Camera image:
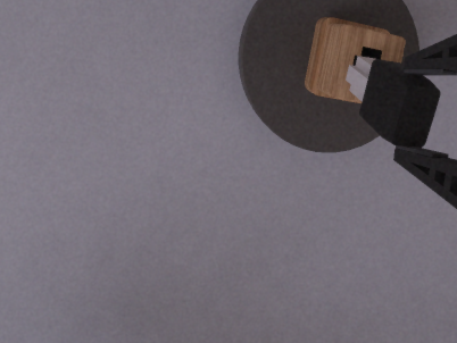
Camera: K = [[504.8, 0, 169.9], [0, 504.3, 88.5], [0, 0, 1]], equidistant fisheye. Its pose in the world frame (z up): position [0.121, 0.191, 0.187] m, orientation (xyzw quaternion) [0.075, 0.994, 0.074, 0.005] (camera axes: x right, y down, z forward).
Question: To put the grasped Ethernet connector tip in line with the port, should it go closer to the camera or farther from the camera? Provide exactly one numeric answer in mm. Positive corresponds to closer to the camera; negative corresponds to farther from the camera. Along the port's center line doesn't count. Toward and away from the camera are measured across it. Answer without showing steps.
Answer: -3

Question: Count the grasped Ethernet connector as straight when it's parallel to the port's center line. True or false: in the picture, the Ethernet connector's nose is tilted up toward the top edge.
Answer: True

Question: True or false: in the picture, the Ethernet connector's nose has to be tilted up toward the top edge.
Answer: False

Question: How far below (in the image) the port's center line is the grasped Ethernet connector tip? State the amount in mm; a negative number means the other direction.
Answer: 3

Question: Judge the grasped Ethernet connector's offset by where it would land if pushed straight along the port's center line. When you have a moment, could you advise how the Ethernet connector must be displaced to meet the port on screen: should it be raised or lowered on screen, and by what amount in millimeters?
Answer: Raised, 3 mm

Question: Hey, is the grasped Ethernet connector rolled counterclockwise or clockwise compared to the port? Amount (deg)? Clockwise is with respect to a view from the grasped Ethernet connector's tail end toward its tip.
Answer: Counterclockwise, 2 degrees

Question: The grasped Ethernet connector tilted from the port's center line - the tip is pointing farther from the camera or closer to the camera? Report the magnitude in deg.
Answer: Closer, 5 degrees

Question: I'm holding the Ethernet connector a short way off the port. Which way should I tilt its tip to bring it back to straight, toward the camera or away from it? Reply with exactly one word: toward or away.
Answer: away

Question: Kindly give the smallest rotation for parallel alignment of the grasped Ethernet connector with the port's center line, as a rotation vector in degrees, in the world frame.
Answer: [11, 1, 0]

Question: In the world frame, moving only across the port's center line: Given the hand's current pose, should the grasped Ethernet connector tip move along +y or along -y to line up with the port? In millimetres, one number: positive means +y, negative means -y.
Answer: -2

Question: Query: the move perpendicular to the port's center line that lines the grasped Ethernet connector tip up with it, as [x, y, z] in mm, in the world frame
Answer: [-3.7, -1.6, 0.0]

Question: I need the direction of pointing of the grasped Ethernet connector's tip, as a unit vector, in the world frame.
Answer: [0.02, -0.19, -0.98]

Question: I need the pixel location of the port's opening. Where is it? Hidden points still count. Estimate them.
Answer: (368, 66)

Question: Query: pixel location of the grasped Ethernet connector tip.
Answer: (362, 74)

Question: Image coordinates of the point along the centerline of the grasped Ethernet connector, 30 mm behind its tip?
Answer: (405, 108)

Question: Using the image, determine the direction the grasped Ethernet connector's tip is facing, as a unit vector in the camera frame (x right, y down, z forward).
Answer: [-0.05, -0.33, 0.94]

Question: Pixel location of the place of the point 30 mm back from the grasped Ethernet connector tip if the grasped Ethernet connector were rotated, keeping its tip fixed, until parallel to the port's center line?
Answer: (402, 88)

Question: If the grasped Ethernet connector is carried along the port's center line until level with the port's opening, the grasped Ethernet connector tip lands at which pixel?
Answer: (359, 73)
